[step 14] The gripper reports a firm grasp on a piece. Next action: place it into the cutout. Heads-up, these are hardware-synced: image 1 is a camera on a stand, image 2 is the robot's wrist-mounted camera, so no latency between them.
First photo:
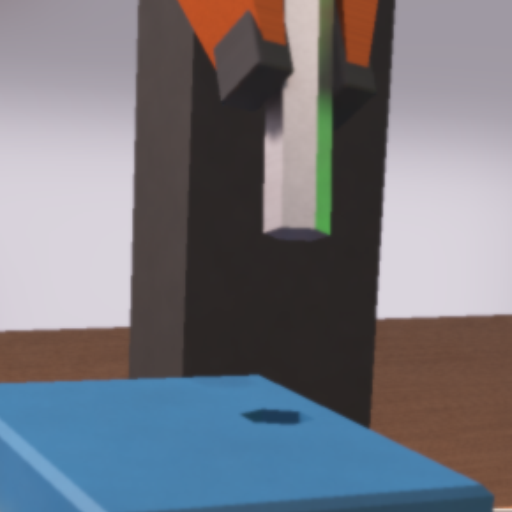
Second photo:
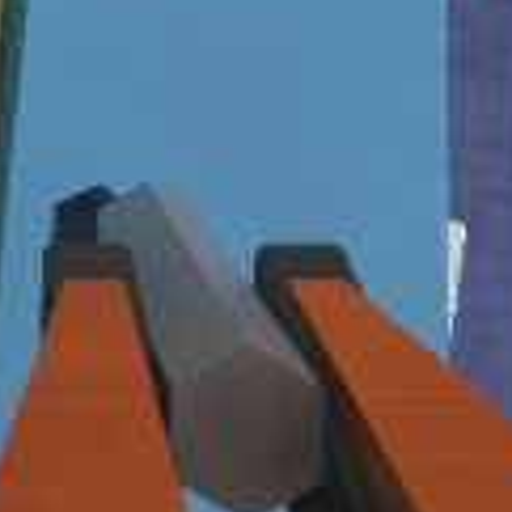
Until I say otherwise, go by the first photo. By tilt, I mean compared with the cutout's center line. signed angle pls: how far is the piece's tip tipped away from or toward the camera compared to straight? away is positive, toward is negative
-18°

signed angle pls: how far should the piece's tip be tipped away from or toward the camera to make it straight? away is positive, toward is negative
+18°

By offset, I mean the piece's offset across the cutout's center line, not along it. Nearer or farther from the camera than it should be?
farther

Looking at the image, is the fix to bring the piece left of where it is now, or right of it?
The fix is to bring it left.

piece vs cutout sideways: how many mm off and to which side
2.2 mm, right

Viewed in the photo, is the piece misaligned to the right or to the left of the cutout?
Right

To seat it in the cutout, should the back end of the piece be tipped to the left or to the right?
right

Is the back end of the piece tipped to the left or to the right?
left
